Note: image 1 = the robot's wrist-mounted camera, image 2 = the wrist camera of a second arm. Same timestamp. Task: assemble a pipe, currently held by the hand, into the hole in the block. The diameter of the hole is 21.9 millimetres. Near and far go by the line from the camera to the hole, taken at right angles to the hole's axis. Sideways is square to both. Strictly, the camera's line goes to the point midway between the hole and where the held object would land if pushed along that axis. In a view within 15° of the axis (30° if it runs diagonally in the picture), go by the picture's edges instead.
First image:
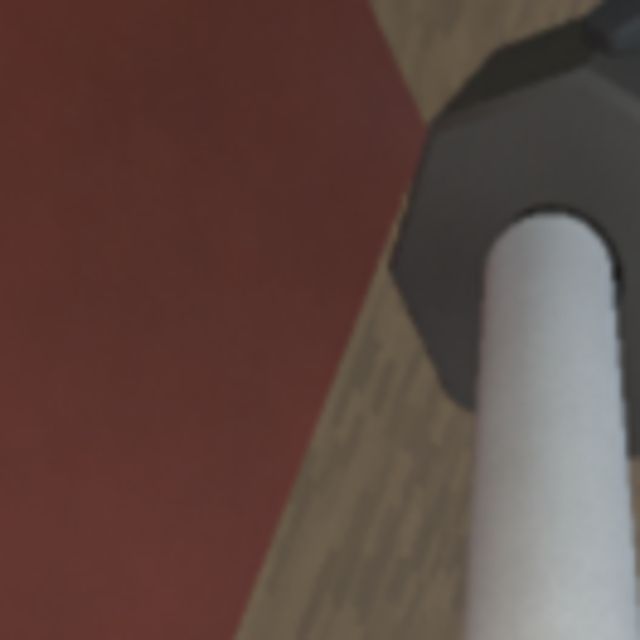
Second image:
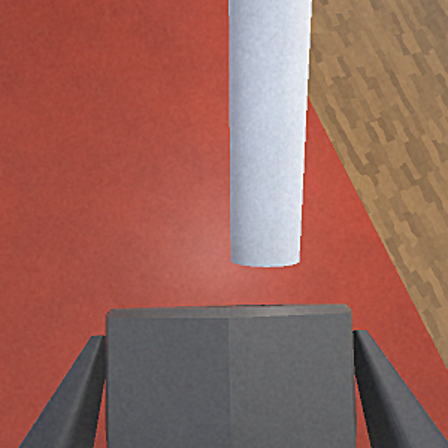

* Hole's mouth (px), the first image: (558, 274)
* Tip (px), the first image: (548, 279)
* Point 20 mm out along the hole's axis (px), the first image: (519, 339)
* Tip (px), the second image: (264, 260)
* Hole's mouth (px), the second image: (244, 305)
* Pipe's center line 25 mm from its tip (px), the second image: (266, 166)
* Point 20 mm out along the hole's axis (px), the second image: (242, 236)
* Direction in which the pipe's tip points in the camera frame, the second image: [0.01, 0.97, 0.25]
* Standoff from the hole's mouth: 13 mm
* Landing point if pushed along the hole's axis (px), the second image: (265, 305)
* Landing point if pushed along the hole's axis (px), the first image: (572, 239)
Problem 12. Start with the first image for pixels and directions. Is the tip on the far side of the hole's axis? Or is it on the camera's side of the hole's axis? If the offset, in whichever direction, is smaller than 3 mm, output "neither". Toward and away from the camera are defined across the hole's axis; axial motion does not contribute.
Camera's side
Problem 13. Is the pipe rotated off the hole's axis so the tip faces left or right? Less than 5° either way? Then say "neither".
Left
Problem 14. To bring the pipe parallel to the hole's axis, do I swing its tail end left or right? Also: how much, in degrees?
15° left
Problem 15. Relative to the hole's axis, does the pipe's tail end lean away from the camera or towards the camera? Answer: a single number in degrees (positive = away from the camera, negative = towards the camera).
-9
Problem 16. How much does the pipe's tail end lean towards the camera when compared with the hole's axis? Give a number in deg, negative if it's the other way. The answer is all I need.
9
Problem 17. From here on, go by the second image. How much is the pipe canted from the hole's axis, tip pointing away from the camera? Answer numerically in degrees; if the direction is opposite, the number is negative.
18
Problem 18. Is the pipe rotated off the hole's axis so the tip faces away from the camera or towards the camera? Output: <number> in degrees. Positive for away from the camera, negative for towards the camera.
18
